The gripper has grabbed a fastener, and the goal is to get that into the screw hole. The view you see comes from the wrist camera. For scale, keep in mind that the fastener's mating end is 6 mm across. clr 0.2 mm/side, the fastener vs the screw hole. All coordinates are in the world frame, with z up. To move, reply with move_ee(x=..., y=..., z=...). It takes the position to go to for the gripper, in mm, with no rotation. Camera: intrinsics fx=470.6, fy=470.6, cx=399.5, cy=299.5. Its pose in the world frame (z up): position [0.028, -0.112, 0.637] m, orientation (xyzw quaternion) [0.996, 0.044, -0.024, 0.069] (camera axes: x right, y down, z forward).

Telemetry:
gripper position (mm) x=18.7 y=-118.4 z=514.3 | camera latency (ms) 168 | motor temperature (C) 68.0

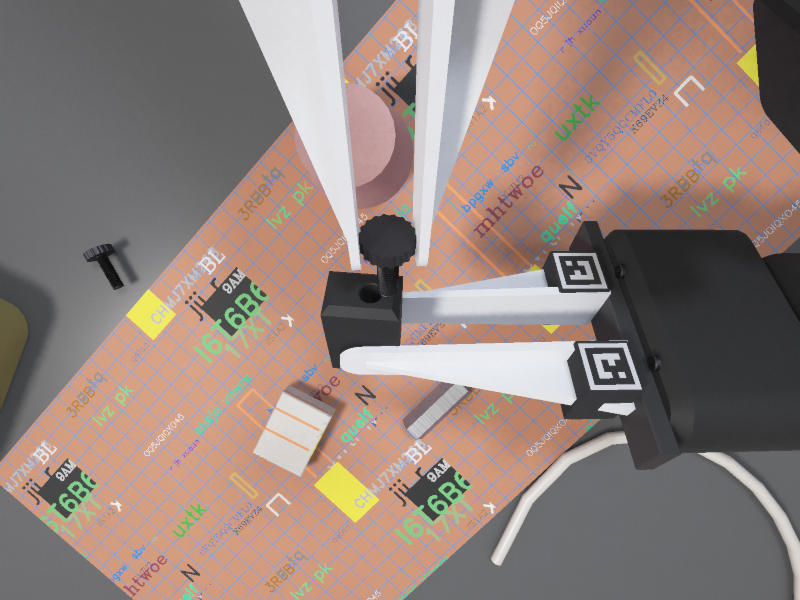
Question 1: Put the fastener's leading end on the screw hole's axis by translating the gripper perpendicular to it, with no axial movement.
move_ee(x=14.0, y=-119.6, z=515.4)
